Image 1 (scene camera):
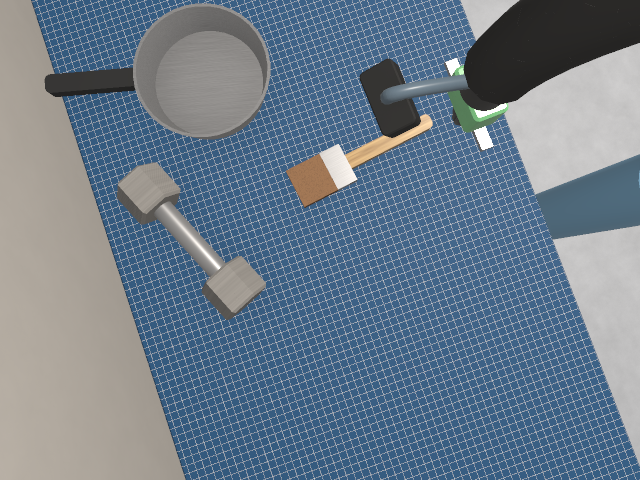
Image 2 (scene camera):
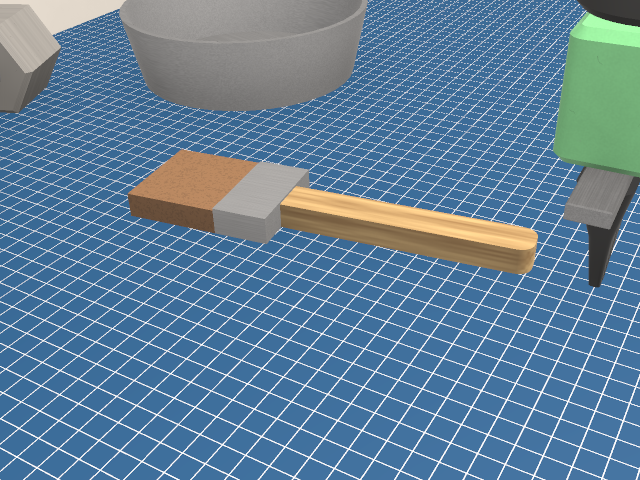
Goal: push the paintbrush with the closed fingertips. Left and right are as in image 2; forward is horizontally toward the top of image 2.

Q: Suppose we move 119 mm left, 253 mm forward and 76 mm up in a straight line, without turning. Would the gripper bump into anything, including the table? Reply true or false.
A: false
